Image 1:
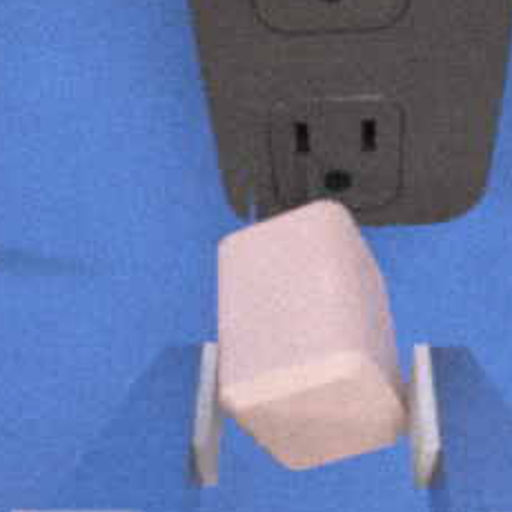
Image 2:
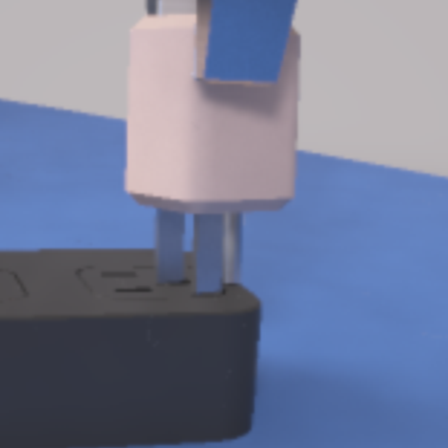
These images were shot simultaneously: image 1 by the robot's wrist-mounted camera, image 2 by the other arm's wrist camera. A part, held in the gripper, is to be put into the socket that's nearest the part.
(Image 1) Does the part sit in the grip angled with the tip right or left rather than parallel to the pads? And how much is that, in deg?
5.0° left
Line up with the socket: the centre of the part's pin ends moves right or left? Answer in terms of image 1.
right
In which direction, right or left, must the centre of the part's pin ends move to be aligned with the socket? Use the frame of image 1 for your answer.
right
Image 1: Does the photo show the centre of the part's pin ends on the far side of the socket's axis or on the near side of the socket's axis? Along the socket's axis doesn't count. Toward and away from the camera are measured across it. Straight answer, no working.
far side
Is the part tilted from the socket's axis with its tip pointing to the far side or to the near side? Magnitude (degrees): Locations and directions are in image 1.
0.4° to the far side
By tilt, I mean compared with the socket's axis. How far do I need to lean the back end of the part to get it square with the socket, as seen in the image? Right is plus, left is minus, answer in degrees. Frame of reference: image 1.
-5.0°
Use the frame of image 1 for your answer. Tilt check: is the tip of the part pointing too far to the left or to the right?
left
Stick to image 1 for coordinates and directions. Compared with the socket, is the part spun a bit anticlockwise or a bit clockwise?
anticlockwise
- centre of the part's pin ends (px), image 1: (297,201)
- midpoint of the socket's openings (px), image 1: (336,158)
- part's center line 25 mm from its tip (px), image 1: (306,291)
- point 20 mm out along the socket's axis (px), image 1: (338,230)
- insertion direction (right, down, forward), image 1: [0.01, -0.77, 0.64]
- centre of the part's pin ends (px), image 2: (207,286)
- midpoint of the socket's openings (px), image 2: (149,281)
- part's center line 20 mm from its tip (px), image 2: (210,187)
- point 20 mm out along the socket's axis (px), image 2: (154,186)
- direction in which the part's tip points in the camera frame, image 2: [-0.03, 0.99, 0.13]
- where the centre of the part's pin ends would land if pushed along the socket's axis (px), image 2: (206,291)
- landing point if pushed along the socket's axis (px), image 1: (297,197)
